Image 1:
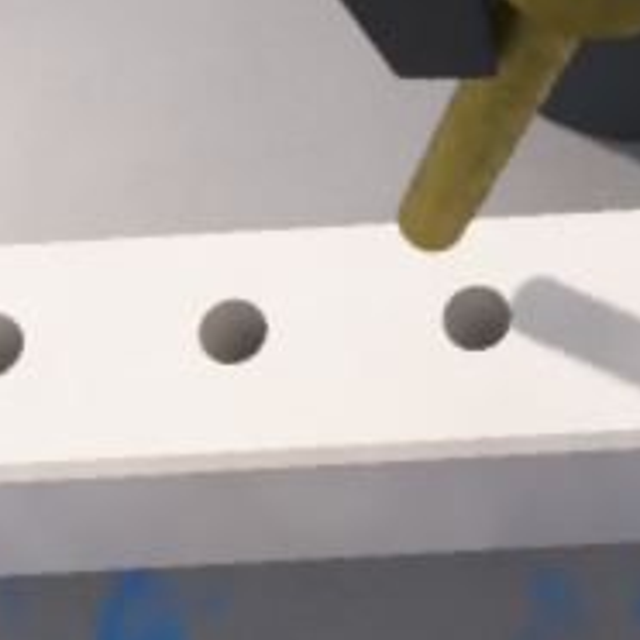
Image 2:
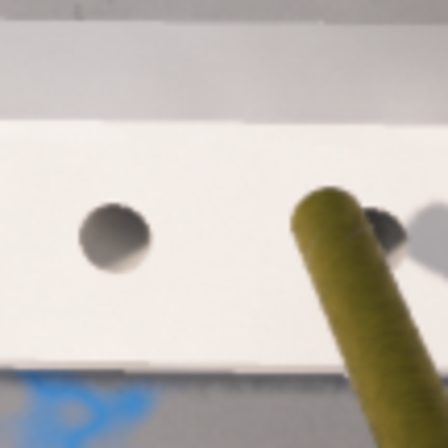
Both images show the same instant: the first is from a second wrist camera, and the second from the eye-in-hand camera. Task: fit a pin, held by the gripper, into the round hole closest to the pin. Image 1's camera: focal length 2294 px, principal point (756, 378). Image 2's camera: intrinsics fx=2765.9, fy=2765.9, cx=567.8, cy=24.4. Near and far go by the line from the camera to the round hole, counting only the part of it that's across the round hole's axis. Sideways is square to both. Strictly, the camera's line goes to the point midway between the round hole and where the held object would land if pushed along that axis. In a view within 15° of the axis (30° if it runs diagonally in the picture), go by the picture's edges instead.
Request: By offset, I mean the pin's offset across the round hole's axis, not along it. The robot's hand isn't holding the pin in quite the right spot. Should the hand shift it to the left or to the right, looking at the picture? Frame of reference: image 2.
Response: It should shift it to the right.
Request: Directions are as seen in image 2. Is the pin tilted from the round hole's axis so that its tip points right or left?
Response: left
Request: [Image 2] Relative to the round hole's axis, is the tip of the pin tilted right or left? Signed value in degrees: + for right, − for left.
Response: -18.7
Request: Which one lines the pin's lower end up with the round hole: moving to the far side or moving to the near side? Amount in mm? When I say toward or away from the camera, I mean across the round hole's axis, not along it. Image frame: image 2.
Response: far side, 4.2 mm
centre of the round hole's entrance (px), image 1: (476, 318)
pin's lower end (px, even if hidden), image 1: (431, 220)
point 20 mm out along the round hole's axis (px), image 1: (439, 234)
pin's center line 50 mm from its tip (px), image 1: (543, 11)
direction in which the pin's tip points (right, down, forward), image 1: [-0.28, 0.20, 0.94]
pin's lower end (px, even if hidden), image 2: (326, 218)
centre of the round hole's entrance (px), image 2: (371, 242)
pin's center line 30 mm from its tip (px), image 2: (402, 395)
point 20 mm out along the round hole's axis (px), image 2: (340, 328)
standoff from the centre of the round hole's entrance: 9.9 mm
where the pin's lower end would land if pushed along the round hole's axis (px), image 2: (341, 180)
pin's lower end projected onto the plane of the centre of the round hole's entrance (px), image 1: (449, 262)
